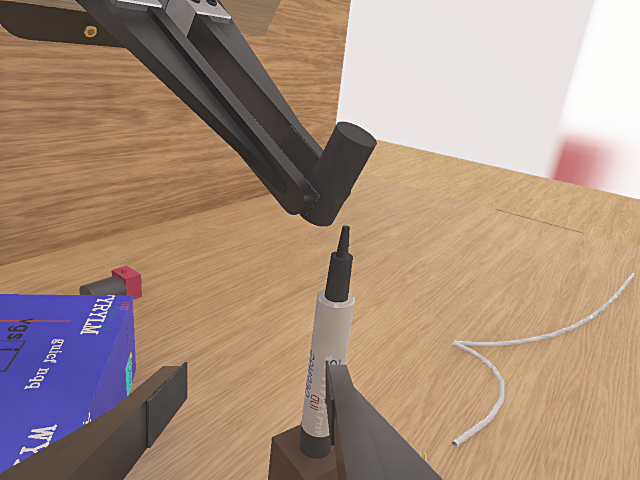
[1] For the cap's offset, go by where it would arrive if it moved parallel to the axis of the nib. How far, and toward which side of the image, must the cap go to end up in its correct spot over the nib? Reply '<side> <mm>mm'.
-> right 10.7mm
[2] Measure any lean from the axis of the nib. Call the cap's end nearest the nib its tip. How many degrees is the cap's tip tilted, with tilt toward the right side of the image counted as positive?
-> -19°
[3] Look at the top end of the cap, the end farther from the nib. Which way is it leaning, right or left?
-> Right
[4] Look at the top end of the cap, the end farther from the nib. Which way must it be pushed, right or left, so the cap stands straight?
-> Left
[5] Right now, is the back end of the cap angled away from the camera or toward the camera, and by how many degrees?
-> Toward the camera, 12 degrees
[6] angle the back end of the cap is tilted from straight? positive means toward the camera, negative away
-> +12°
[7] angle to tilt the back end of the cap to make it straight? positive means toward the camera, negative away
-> -12°
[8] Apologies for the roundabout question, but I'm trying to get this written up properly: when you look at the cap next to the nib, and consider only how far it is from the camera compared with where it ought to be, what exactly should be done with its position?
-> Move it farther from the camera
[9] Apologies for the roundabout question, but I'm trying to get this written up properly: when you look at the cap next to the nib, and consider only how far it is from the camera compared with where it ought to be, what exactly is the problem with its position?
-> It's too close to the camera
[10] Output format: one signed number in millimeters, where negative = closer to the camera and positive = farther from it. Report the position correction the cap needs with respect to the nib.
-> 5.0
